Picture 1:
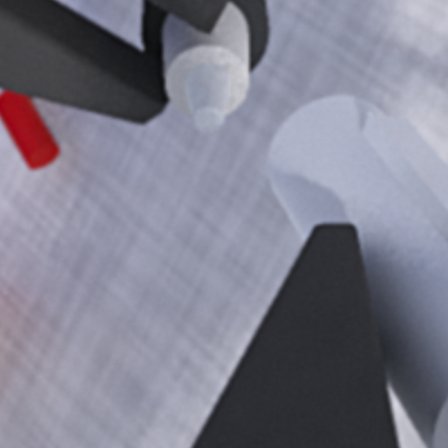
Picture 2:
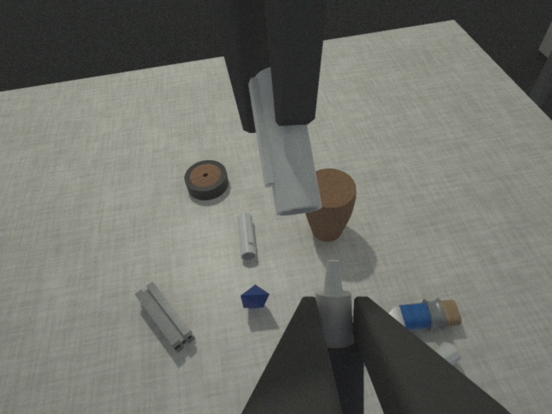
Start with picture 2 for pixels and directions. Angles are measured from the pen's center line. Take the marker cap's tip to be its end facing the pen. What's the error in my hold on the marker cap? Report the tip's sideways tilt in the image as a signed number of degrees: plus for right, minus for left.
10°
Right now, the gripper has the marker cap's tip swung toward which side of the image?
Right
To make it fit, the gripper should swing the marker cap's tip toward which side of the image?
Left
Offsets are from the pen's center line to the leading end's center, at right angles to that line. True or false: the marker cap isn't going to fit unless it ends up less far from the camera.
True
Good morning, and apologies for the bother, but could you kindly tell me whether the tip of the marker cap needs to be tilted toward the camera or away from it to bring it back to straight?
Away
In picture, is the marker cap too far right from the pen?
No
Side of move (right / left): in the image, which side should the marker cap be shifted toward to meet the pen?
Right
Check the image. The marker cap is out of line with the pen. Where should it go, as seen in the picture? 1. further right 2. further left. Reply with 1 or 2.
1
